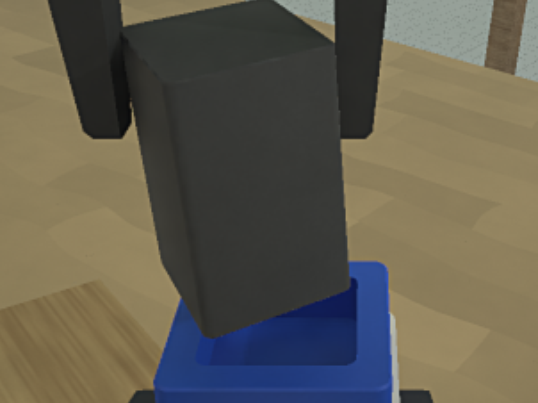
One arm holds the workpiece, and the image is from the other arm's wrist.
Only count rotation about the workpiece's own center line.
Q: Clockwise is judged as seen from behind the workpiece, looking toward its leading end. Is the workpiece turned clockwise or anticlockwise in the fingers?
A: Anticlockwise
